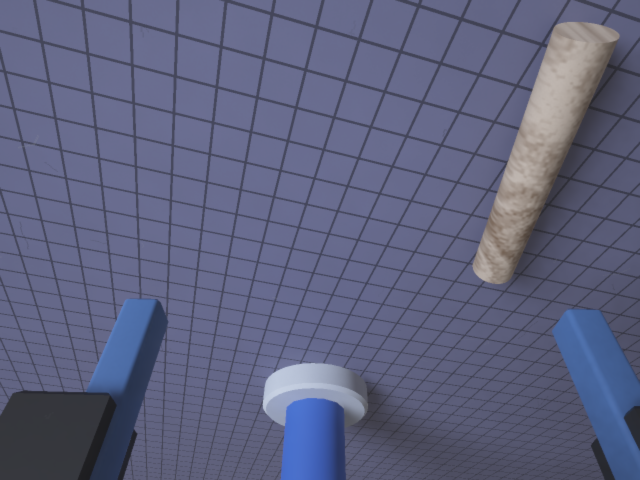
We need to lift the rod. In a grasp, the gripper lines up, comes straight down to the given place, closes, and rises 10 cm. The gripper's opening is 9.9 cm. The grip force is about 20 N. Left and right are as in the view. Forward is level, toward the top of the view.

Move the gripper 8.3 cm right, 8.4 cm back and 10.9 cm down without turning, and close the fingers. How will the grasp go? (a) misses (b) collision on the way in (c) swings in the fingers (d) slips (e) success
e

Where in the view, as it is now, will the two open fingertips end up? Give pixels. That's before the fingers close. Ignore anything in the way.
[401, 245] and [576, 249]
